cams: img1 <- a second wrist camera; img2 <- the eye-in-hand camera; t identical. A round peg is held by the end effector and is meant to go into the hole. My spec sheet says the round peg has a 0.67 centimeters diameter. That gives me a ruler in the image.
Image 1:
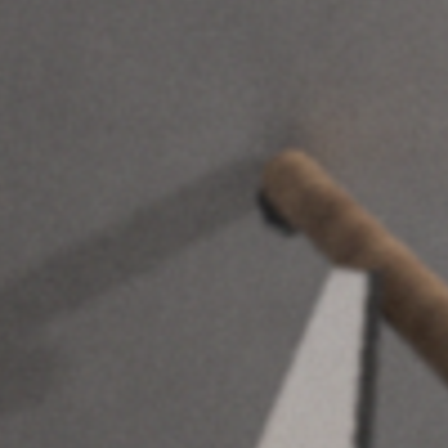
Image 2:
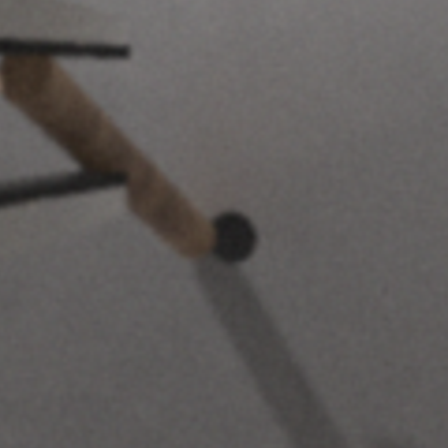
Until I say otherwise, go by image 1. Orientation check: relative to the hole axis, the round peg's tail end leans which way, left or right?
right
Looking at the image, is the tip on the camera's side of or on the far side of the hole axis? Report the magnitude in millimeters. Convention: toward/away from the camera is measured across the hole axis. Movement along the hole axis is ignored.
4.7 mm to the camera's side
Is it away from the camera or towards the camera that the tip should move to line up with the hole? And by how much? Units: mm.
4.7 mm away
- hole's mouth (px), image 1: [286, 206]
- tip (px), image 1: [287, 177]
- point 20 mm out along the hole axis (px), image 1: [272, 264]
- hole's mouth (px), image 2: [231, 237]
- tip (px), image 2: [193, 237]
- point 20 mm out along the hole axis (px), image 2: [184, 254]
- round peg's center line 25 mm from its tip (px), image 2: [135, 181]
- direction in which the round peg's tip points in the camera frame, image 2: [0.28, 0.38, 0.88]
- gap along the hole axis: 3.4 mm
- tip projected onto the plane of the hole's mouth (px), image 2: [200, 235]
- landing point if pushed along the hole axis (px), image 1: [290, 169]
